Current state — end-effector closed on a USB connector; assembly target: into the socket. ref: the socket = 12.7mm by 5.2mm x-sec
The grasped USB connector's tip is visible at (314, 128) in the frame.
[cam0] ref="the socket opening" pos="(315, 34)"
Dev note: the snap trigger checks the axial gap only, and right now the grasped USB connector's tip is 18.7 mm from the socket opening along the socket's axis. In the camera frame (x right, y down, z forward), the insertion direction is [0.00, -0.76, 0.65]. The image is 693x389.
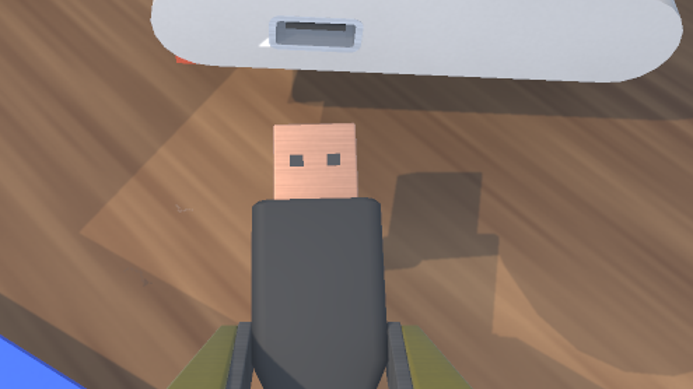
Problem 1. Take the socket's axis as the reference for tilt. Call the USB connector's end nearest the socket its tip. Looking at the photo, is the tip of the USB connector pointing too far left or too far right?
It's pointing too far left.

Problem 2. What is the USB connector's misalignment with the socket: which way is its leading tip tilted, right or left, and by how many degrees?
Left, 2 degrees

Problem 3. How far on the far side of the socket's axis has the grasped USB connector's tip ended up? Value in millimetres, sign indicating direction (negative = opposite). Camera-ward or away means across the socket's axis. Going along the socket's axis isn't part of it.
1.3

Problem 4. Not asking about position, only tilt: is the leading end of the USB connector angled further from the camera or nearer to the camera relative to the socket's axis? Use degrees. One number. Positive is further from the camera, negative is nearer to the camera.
-19

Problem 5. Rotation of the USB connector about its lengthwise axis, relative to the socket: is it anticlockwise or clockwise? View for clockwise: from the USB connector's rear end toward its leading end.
anticlockwise

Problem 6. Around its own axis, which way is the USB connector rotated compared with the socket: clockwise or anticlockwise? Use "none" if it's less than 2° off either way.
anticlockwise

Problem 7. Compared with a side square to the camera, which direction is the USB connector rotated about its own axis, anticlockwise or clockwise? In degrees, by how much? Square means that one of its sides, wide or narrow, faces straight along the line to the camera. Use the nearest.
0°
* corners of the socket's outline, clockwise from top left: (276, 20), (356, 24), (353, 47), (275, 44)
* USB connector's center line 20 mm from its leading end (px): (317, 261)
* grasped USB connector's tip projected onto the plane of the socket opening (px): (314, 40)
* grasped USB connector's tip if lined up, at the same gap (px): (315, 122)
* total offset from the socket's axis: 1.3 mm
